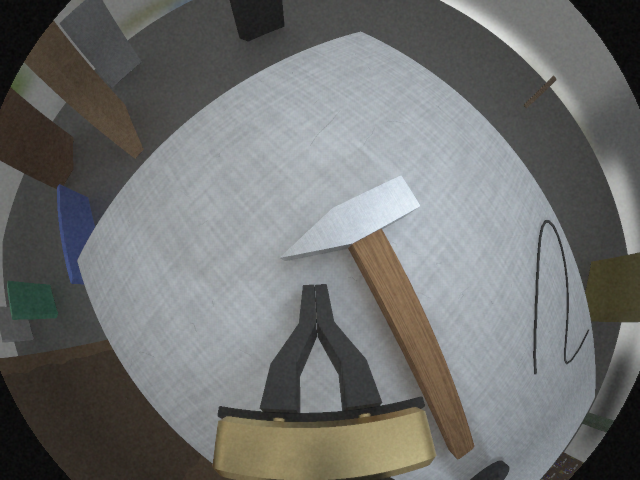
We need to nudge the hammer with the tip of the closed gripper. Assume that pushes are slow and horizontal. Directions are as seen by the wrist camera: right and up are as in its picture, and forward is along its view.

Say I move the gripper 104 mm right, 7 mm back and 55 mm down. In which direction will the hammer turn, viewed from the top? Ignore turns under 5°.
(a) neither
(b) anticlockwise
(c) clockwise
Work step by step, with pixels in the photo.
The push goes from (315, 293) to (446, 354).
In the photo, it goes mostly right.
The center of mass is at (373, 245).
The push's line passes below the center of mass.
Pushing right, below the center of mass, turns it counterclockwise.
Answer: b

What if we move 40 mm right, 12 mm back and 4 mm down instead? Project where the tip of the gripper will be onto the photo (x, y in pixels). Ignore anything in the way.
(378, 302)
